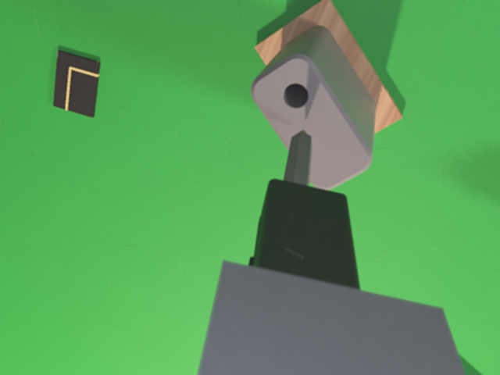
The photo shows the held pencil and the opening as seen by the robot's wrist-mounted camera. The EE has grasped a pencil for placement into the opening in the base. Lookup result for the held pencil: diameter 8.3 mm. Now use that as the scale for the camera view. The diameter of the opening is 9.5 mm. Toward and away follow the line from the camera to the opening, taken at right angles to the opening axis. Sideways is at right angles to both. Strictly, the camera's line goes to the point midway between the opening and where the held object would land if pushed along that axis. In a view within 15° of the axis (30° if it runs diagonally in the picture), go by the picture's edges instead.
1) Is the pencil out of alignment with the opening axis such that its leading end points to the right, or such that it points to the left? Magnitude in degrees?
4.1 degrees left

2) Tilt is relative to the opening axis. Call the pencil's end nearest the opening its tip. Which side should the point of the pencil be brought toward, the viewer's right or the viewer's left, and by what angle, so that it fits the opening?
The viewer's right, 4.1°

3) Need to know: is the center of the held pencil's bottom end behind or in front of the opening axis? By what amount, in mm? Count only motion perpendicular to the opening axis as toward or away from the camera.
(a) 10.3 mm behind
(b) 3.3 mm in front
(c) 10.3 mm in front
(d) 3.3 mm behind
a

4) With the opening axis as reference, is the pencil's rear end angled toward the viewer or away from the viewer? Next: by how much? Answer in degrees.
4.0 degrees toward

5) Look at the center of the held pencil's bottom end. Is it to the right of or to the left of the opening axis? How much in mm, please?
8.4 mm right

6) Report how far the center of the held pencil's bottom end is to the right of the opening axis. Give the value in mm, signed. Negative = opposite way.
8.4

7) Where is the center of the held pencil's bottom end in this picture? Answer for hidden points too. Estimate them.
[303, 130]

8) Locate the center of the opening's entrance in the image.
[295, 95]

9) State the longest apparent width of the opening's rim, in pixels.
25

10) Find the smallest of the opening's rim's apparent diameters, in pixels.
24

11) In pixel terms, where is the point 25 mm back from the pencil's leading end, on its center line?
[300, 151]

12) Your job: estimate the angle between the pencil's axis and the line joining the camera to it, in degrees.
16.4

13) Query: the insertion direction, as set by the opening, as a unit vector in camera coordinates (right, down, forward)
[0.21, -0.39, 0.90]

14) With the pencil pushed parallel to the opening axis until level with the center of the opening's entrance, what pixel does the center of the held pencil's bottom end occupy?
[304, 128]
